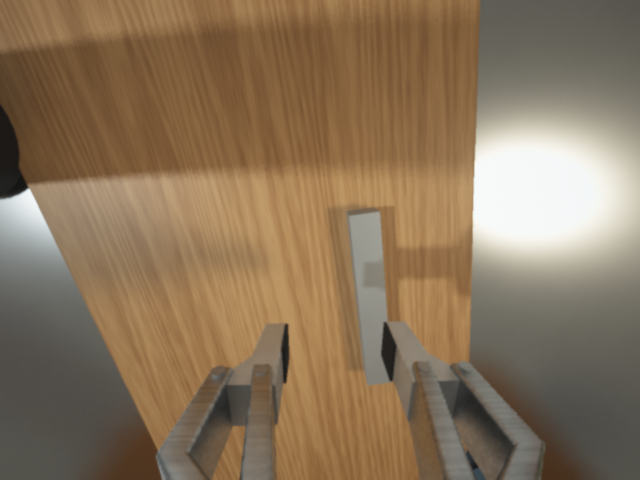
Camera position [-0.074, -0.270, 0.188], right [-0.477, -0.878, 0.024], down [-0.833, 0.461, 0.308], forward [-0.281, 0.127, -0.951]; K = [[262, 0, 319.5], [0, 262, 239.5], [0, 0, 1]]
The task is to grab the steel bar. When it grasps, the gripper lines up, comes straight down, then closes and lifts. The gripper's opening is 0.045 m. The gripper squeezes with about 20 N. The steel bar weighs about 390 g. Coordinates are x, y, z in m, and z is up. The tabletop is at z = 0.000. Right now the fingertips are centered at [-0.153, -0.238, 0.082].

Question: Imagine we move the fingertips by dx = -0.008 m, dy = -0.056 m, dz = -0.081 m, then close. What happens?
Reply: A finger hits the steel bar on the way in.

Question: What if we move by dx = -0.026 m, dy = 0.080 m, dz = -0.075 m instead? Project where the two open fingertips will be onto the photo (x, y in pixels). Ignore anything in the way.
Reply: [229, 341] and [284, 340]

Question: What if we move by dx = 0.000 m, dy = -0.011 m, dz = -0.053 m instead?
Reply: [310, 279] and [377, 279]
